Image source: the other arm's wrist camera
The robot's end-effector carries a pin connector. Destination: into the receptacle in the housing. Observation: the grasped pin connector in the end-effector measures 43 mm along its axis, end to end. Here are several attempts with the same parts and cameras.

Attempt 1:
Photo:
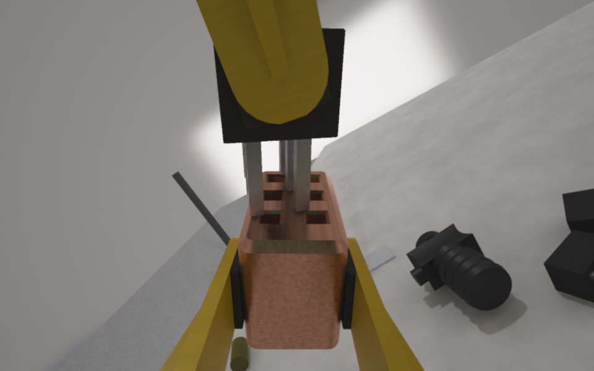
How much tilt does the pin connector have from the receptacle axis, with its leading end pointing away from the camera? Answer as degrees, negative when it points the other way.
0

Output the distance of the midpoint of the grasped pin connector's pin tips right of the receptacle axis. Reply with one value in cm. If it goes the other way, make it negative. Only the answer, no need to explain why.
-0.61

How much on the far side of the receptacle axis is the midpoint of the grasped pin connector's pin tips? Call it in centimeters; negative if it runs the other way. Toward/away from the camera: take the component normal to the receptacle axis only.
0.26

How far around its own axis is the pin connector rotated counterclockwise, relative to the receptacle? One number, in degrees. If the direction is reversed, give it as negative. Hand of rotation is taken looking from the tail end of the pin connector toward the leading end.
12

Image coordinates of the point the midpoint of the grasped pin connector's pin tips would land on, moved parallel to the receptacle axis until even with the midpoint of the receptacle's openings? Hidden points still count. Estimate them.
(272, 191)

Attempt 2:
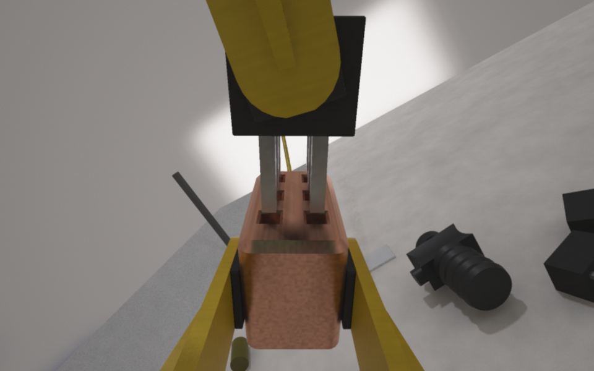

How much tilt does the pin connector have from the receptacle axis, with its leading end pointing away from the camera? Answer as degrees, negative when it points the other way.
0

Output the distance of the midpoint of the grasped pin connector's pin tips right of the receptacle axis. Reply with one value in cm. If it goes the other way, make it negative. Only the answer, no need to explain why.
0.00

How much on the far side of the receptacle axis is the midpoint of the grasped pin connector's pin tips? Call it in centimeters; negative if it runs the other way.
0.00

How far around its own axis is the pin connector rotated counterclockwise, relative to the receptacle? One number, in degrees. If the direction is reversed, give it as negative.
0

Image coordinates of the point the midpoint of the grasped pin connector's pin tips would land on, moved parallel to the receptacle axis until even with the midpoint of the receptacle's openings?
(293, 195)

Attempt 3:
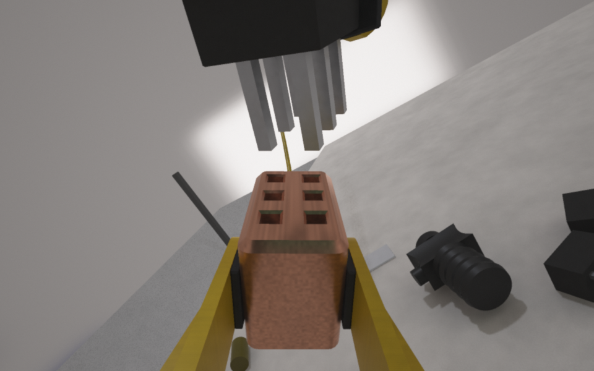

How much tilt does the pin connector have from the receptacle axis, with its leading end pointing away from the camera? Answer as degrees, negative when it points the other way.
5

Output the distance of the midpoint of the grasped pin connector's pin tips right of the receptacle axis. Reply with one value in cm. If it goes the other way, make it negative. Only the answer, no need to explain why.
0.36

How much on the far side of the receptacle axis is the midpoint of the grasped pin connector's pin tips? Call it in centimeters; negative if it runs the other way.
0.07

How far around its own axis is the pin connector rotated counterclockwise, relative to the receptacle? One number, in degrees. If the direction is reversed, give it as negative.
-22

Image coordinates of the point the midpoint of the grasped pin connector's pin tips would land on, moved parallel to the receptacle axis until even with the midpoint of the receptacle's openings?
(305, 194)

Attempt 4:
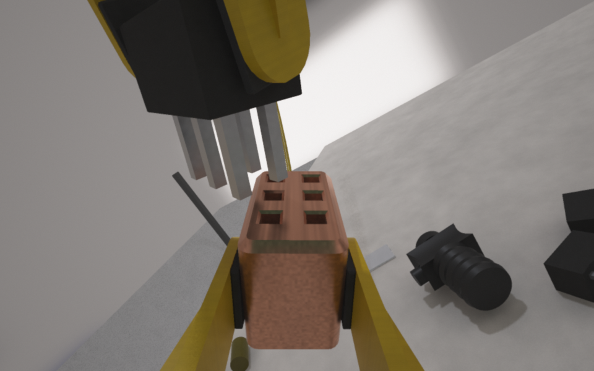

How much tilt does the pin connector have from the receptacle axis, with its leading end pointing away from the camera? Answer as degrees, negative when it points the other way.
-2

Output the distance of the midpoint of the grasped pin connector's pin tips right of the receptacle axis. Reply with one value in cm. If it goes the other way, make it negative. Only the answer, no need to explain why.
-1.62

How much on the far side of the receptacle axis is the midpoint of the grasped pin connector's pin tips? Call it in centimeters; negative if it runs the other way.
0.24

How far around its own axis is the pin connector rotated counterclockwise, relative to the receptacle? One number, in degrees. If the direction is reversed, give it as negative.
43

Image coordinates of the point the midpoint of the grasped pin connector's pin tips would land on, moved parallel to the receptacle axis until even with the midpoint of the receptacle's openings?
(238, 193)
